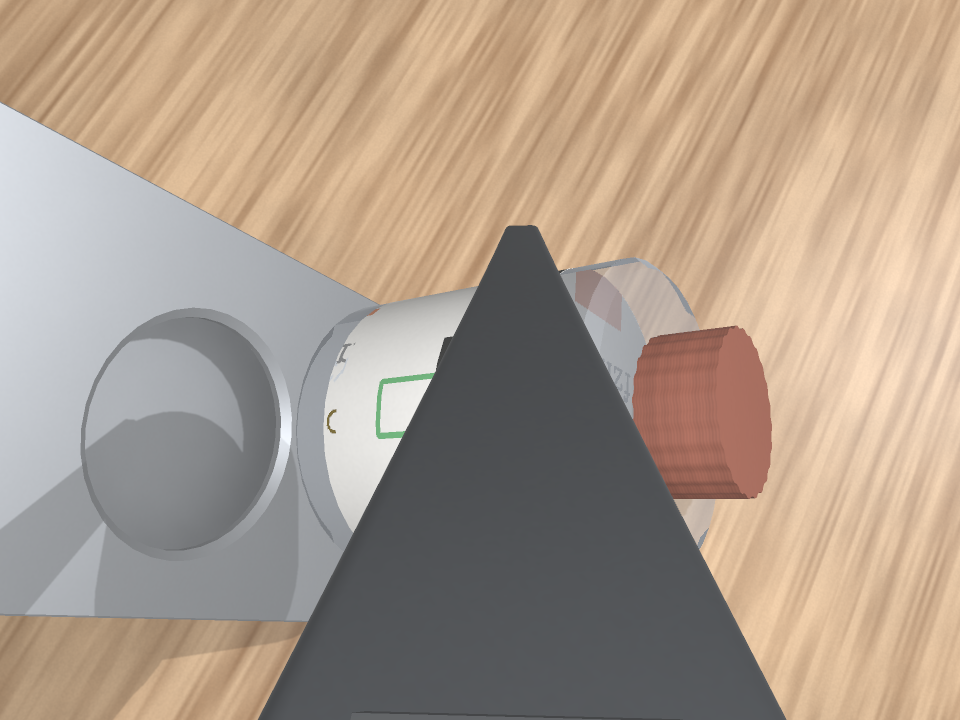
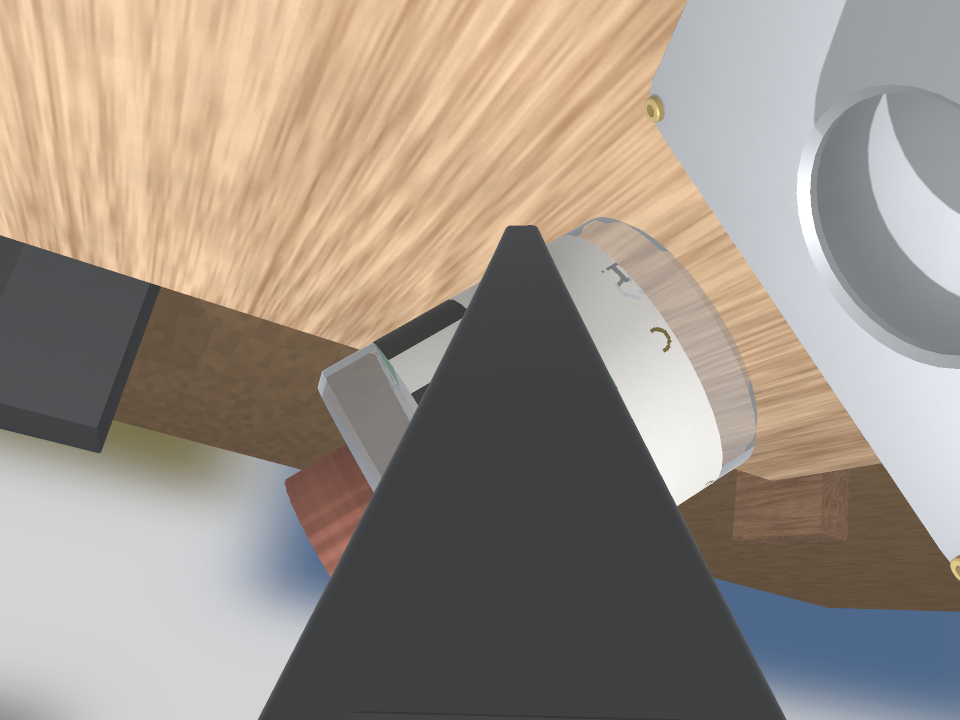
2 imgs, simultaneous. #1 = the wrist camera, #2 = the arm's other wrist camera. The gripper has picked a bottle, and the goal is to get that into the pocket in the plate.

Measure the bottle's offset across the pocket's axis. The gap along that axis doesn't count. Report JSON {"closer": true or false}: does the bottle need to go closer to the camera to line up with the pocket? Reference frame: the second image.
{"closer": true}
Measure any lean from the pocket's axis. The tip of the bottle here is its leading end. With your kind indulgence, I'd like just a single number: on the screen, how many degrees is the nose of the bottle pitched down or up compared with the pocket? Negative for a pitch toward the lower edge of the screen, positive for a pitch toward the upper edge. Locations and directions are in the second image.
+5°
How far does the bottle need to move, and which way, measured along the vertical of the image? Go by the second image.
2 mm toward the bottom
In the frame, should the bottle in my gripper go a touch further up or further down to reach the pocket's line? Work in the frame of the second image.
down
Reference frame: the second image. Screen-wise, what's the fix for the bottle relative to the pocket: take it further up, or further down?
Take it further down on the screen.
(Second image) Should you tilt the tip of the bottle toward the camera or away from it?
away
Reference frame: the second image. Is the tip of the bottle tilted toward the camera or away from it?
toward
